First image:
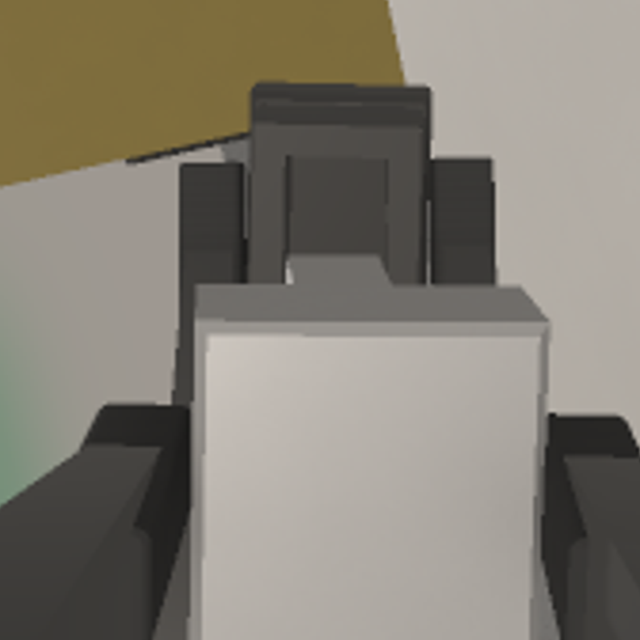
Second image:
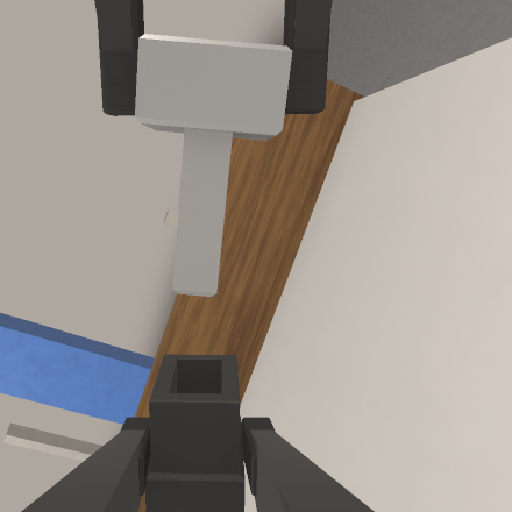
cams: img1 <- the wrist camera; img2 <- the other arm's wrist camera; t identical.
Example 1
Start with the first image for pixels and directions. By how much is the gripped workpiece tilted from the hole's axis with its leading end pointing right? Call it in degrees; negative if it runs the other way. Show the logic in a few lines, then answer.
Leading end at (329, 345)
50 mm back along its center line: (369, 492)
If it were straight, that would be at (312, 493)
The difference has a component of 56.6 px right
At about 12.11 px/mm, that's 56.6 / 12.11 = 4.7 mm
Its back end leans asin(4.7 / 50) = 5° that way, so its leading end points left
Final answer: -5

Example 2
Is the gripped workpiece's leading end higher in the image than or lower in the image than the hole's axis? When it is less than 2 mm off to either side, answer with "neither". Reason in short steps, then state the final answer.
Leading end at (329, 345), hole at (334, 251)
Gap along the axis ≈ 25.3 mm
Pushed straight in, it lands at (334, 295)
Its miss has a component of 44.3 px down in the image
Scale that way ≈ 7.86 px/mm
Offset = 44.3 / 7.86 = 5.6 mm
Final answer: Lower

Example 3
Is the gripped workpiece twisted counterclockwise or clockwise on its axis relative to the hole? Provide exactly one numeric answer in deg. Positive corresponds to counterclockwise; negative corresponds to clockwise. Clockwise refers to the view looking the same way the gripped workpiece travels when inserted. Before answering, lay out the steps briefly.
Across its leading end, its midline runs from (295, 345) to (363, 345)
Matched to the hole, that would run from (295, 345) to (363, 345)
So it's rolled about 0°
Final answer: 0

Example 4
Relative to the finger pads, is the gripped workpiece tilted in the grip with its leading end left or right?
Left

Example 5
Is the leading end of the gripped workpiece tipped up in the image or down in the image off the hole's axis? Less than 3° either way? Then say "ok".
ok
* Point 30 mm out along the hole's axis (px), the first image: (327, 304)
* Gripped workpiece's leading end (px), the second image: (196, 286)
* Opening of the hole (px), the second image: (197, 375)
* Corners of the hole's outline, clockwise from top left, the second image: (177, 359), (221, 359), (221, 393), (169, 393)
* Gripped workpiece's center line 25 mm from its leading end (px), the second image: (205, 179)
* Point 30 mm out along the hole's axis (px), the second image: (196, 263)
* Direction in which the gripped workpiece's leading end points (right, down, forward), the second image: [-0.09, 0.95, 0.29]
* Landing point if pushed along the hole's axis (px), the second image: (197, 383)

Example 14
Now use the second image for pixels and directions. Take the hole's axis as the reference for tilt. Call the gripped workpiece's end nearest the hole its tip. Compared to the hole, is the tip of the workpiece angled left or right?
Left.

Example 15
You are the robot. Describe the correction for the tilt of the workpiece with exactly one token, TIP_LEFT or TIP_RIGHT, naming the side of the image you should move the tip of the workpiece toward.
TIP_RIGHT
